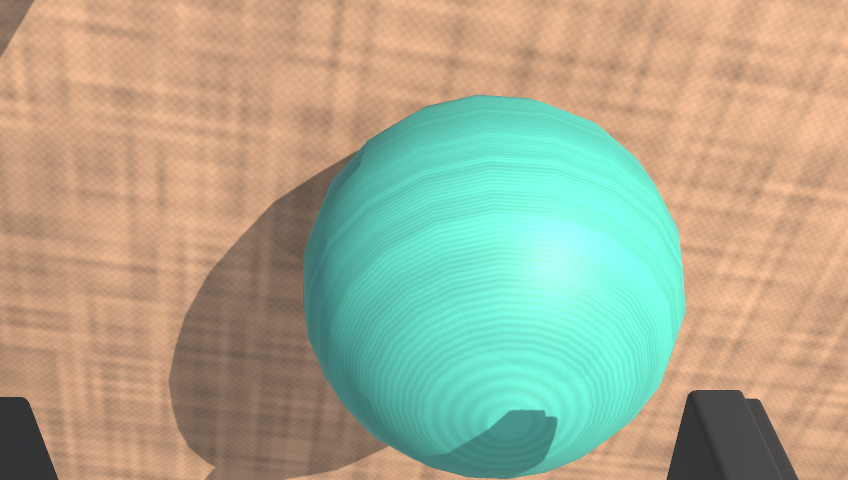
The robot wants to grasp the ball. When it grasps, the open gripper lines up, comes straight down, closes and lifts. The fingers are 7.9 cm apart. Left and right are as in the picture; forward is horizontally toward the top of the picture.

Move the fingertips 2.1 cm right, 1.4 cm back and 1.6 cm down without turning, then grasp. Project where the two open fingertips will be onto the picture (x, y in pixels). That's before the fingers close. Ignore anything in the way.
[251, 445] and [761, 440]

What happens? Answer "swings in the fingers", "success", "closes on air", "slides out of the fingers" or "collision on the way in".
closes on air

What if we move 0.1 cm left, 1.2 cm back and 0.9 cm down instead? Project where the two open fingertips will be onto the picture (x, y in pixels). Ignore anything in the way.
[88, 474] and [630, 468]
